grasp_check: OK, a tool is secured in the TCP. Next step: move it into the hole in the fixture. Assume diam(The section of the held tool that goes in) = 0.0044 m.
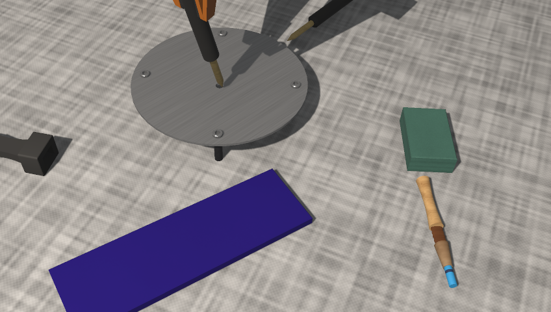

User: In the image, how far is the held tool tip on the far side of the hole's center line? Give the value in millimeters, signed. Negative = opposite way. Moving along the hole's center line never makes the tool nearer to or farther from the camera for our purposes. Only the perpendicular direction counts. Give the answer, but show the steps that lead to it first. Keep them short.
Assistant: Tip at (222, 86), hole at (219, 85)
Gap along the axis ≈ 1.8 mm
Pushed straight in, it lands at (222, 88)
Its miss has a component of 3.3 px closer to the camera
Scale that way ≈ 1.07 px/mm
Offset = 3.3 / 1.07 = 3.1 mm
=> -3.1
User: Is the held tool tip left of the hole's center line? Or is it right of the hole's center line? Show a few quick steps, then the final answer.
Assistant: Tip at (222, 86), hole at (219, 85)
Gap along the axis ≈ 1.8 mm
Pushed straight in, it lands at (222, 88)
Its miss has a component of 2.6 px right
Scale that way ≈ 1.61 px/mm
Offset = 2.6 / 1.61 = 1.6 mm
=> Right
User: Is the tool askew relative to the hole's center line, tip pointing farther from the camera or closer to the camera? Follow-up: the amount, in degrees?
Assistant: Farther, 12 degrees
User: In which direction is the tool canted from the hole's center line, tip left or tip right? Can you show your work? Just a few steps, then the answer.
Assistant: Tip at (222, 86)
50 mm back along its center line: (203, 33)
If it were straight, that would be at (219, 19)
The difference has a component of 16.8 px left
At about 1.82 px/mm, that's 16.8 / 1.82 = 9.2 mm
Its rear end leans asin(9.2 / 50) = 11° that way, so its tip points right
=> Right
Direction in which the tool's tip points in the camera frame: [0.13, 0.48, 0.87]
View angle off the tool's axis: 38 degrees
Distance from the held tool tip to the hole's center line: 3.5 mm
